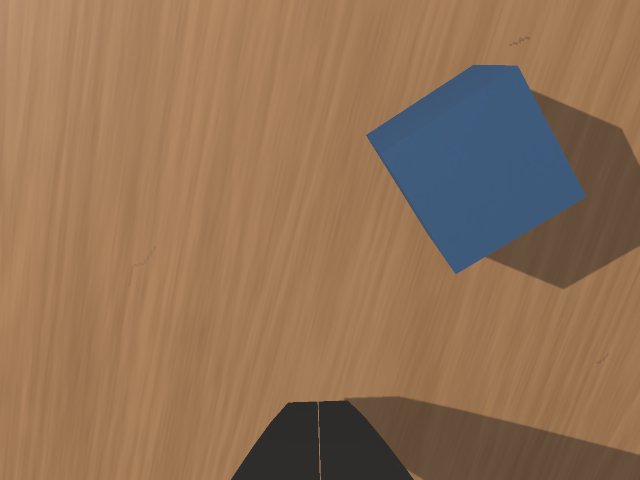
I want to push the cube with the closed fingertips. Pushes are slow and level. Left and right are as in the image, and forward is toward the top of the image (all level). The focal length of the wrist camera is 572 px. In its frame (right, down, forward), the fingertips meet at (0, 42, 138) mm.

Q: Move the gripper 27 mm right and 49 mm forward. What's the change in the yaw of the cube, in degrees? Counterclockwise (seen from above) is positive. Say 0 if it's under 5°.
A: 16
